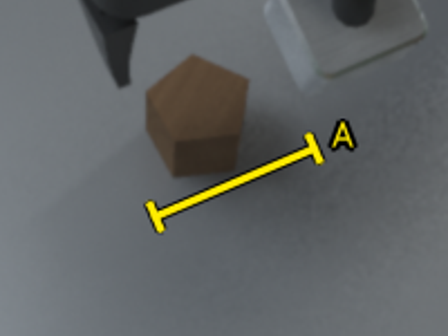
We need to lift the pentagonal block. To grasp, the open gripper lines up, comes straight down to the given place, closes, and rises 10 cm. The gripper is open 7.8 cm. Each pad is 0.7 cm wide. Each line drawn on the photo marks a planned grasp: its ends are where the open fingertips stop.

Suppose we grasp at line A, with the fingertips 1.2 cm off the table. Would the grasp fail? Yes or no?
Yes
